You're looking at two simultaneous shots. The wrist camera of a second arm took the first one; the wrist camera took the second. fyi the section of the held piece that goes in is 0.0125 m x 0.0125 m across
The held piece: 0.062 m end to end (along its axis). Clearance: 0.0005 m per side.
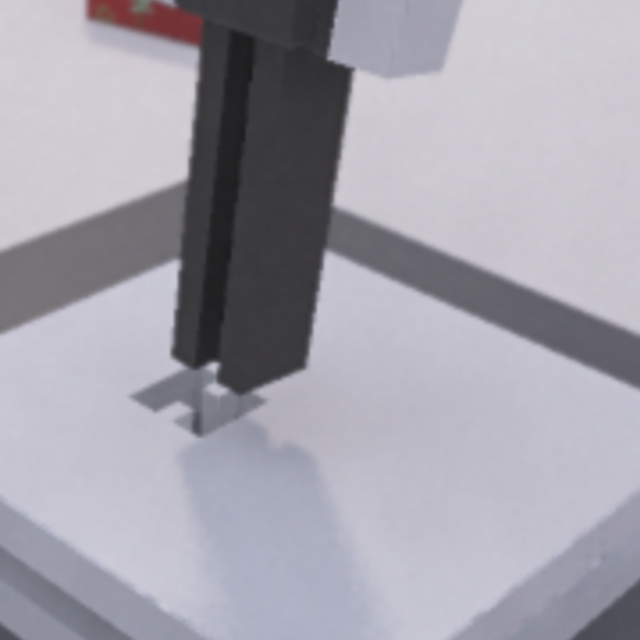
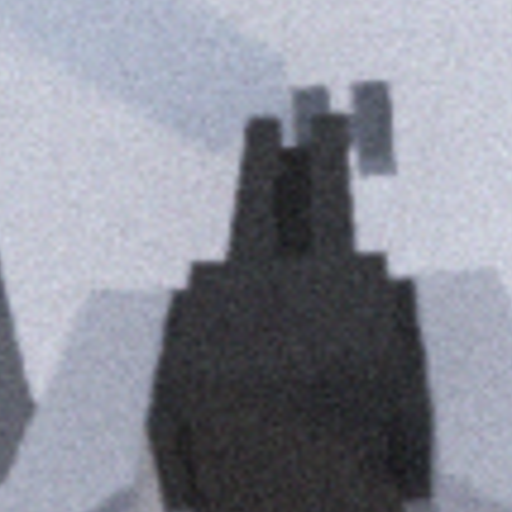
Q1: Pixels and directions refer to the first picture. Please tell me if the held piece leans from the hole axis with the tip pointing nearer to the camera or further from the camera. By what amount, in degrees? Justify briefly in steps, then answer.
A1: If it were straight, the held piece would be seen about 60° from end-on
It's seen about 63° from end-on
Its back end leans 63 - 60 = 3° further from the camera, so its tip points nearer to the camera
Final answer: 3 deg nearer

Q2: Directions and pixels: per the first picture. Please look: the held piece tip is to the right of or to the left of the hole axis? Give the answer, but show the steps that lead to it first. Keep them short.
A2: Tip at (238, 365), hole at (198, 398)
Gap along the axis ≈ 7.5 mm
Pushed straight in, it lands at (233, 414)
Its miss has a component of 36.4 px to the right
Scale that way ≈ 7.48 px/mm
Offset = 36.4 / 7.48 = 4.9 mm
Final answer: right

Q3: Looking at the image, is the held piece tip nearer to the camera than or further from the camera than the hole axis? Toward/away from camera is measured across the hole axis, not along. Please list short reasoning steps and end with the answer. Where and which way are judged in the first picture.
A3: The first picture: tip at (238, 365), hole at (198, 398)
The second picture: tip at (299, 158), hole at (343, 131)
Let g be the gap along the axis, d the offset away from the first picture's camera, and s the offset to the right in the first picture
s ≈ 4.9 mm
In the first picture it looks 4.6 mm out along the axis: 0.85 g + 0.53 d - 0.01 s = 4.6
In the second picture it looks -5.7 mm across the axis (right is positive): 0.68 d - 0.73 s = -5.7
Solving: g = 7.4 mm, d = -3.1 mm
Final answer: nearer

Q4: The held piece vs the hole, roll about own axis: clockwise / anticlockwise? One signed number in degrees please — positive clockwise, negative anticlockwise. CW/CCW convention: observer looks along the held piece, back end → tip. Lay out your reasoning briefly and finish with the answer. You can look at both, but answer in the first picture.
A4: Across its tip, its midline runs from (204, 347) to (274, 384)
Matched to the hole, that would run from (203, 347) to (274, 384)
So it's rolled about 2° clockwise
Final answer: 2

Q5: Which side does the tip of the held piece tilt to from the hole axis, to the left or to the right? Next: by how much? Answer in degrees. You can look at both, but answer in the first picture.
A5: 2 deg left

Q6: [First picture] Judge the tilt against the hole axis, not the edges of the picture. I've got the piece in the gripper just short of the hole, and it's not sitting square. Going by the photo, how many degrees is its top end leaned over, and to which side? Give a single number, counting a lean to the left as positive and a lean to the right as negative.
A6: -2°
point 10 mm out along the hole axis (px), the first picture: (203, 332)
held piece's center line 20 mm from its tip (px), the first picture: (257, 216)
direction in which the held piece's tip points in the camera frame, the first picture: [-0.08, 0.79, 0.60]
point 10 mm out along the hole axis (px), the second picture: (344, 155)
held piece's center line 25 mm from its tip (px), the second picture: (297, 247)
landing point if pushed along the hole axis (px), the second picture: (301, 140)
